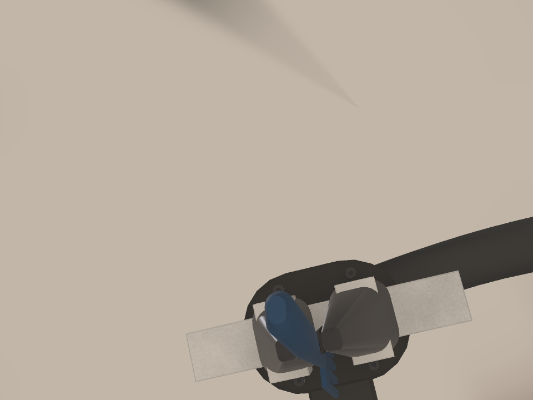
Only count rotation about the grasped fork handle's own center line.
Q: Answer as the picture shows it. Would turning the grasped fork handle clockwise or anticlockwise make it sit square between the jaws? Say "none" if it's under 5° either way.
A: anticlockwise
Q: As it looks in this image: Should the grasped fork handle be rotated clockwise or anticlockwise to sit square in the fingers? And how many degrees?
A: anticlockwise, 6°
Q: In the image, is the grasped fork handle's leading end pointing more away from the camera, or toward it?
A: toward
